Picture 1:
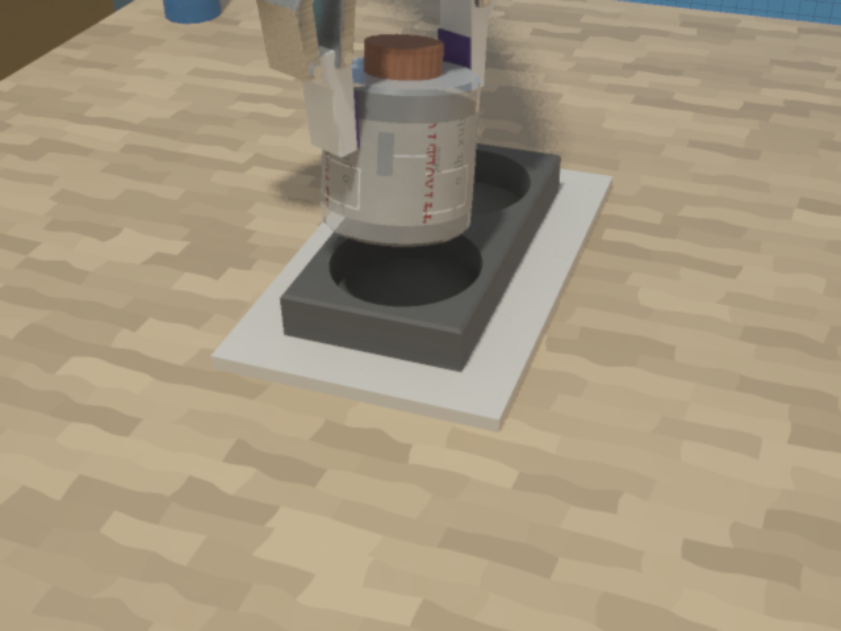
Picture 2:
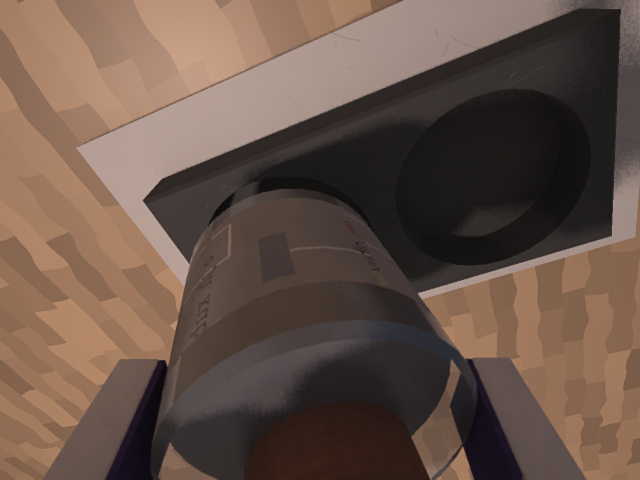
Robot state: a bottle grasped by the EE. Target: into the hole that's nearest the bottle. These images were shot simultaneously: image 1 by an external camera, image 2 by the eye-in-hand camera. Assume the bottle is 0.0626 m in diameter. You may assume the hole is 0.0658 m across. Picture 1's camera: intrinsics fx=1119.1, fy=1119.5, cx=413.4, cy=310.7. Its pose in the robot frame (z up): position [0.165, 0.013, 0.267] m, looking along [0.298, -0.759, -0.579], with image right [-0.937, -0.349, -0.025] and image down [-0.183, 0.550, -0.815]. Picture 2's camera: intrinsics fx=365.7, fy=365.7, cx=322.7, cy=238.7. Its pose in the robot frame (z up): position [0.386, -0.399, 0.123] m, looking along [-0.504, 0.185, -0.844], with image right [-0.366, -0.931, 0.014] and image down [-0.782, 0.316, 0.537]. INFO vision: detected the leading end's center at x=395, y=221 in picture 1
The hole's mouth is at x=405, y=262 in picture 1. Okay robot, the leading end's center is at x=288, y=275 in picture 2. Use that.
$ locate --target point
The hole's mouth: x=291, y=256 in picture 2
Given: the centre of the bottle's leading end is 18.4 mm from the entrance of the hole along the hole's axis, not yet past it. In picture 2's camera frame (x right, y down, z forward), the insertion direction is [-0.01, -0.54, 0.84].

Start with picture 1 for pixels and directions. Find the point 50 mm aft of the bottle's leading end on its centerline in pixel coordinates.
x=401, y=103

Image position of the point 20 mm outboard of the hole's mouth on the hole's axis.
x=404, y=222

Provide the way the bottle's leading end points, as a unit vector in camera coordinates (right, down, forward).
[-0.05, 0.91, 0.41]

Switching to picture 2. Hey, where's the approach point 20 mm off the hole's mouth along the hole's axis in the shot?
x=288, y=290

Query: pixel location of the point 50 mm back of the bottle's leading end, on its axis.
x=316, y=400

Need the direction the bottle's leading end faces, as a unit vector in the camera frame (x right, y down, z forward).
[-0.21, -0.46, 0.86]

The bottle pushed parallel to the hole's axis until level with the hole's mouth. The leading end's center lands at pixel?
x=291, y=245

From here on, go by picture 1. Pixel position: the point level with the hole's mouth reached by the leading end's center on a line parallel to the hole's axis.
x=397, y=258

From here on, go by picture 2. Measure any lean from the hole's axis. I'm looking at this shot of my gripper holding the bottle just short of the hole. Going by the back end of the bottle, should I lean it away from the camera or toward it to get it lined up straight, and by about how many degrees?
Away from the camera, 6°

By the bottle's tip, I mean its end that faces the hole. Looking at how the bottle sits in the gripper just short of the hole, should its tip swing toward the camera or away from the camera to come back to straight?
Its tip should swing 6° toward the camera.

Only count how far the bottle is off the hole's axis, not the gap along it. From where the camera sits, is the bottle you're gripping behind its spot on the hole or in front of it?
In front

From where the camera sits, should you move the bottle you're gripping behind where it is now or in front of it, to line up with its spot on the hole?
Behind

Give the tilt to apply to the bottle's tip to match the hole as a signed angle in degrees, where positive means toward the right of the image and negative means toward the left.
+10°

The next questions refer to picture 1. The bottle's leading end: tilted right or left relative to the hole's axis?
Left

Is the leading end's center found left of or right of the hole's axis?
Left

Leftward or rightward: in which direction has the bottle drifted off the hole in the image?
Leftward
